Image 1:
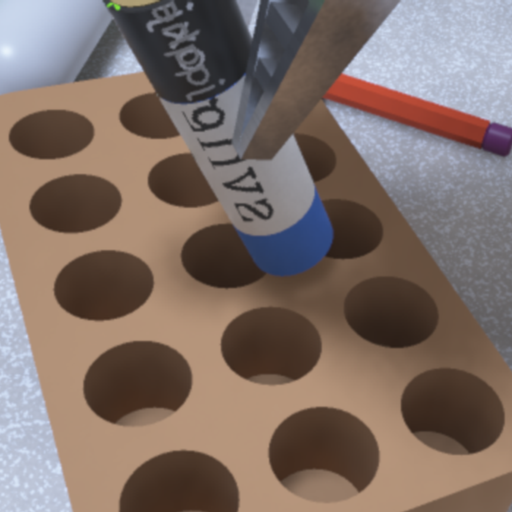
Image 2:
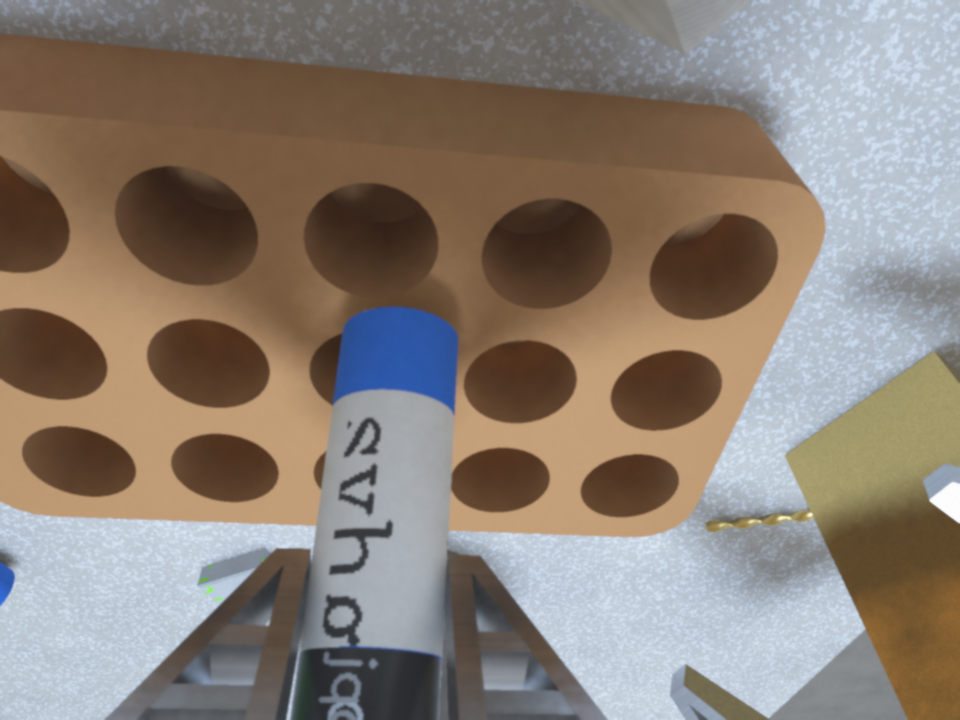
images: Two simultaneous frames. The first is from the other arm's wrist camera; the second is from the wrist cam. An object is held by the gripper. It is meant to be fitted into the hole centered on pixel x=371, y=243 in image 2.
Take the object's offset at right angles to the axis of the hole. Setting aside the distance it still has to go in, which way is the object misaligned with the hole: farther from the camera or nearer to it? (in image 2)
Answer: Farther
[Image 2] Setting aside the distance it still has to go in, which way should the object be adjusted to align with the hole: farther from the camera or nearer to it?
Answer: Nearer
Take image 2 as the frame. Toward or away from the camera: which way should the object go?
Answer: Toward the camera
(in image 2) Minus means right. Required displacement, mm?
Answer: 5.8 mm
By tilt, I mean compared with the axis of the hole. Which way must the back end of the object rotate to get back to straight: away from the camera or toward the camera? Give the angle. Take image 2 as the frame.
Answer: Toward the camera, 21.3°
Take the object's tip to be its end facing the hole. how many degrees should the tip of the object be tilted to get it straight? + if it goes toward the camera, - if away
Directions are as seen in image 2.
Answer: -21.3°
